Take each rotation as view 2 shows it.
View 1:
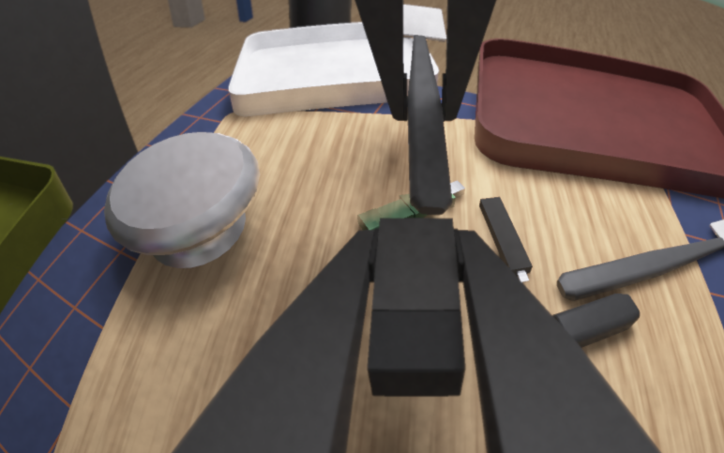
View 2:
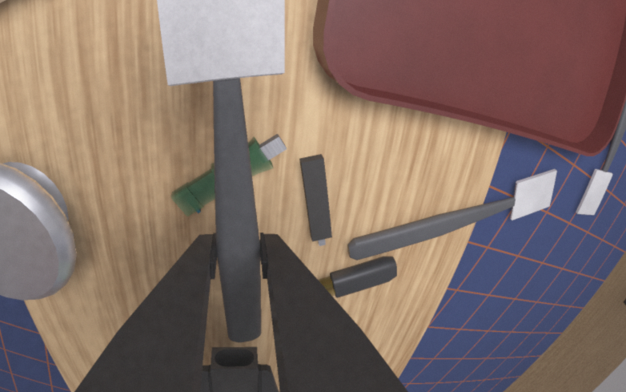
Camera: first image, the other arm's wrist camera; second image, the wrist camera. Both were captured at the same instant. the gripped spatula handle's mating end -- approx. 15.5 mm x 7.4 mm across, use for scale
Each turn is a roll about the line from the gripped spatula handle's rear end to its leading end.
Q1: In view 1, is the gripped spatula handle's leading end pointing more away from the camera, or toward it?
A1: toward

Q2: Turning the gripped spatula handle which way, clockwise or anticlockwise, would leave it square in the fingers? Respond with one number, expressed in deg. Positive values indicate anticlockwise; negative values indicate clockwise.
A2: -9

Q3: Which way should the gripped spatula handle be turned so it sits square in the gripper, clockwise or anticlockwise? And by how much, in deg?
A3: clockwise, 9°
